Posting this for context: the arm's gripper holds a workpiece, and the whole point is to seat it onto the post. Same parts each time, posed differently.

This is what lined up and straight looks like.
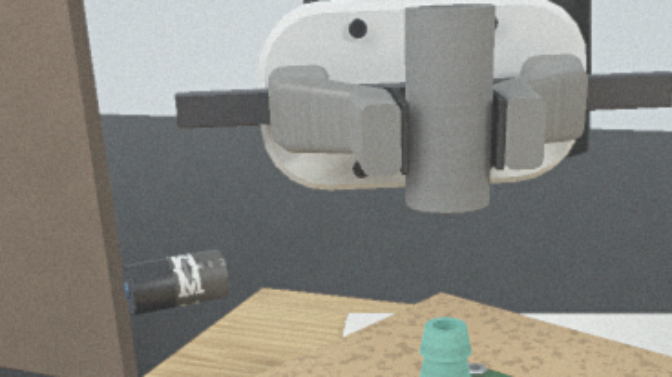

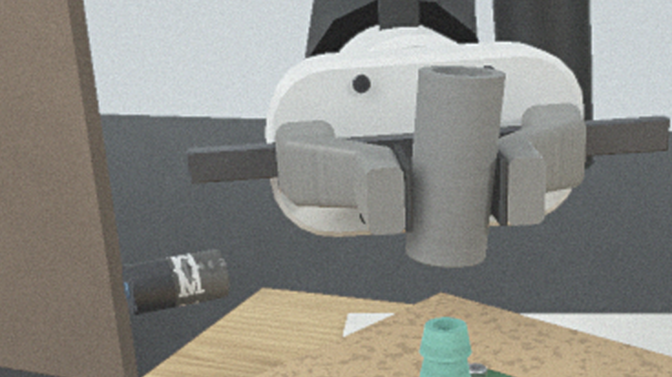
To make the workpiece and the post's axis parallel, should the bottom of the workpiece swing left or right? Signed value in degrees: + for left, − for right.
-4.3
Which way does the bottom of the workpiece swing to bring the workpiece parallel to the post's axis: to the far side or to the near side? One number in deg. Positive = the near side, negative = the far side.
0.8
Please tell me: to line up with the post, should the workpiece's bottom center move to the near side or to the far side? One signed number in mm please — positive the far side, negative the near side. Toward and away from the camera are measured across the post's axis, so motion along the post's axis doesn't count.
-3.1
